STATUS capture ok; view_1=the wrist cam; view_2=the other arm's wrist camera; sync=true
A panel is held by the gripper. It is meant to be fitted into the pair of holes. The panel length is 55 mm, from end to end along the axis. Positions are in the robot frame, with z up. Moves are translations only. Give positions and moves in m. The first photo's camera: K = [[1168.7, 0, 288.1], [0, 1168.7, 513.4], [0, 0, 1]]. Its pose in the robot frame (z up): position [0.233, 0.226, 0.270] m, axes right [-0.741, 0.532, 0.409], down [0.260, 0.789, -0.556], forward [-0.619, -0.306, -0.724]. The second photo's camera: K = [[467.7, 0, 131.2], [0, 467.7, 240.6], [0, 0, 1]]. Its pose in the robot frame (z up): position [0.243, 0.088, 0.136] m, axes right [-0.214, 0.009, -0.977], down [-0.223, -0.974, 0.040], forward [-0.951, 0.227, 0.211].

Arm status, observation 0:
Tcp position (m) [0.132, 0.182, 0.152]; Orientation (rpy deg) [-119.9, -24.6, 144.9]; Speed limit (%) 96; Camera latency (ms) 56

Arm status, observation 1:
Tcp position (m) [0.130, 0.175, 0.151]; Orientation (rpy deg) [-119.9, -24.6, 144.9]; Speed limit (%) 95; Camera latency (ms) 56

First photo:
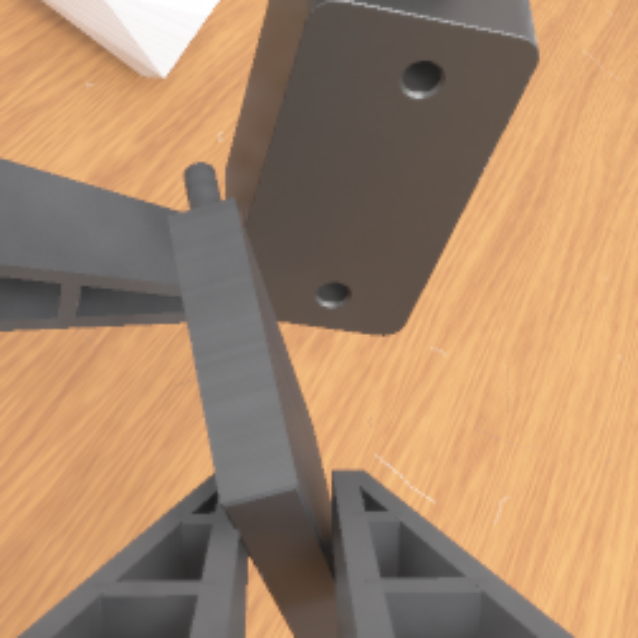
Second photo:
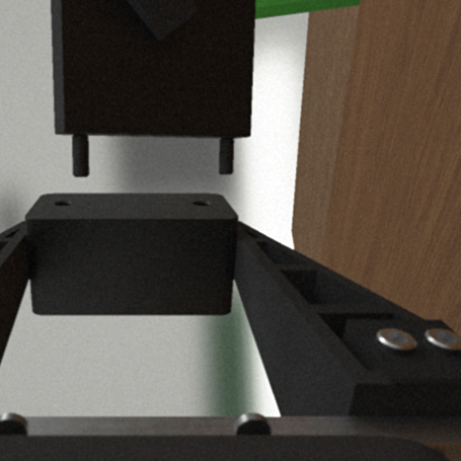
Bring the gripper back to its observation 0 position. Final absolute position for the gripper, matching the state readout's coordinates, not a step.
[0.132, 0.182, 0.152]
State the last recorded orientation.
[-119.9, -24.6, 144.9]
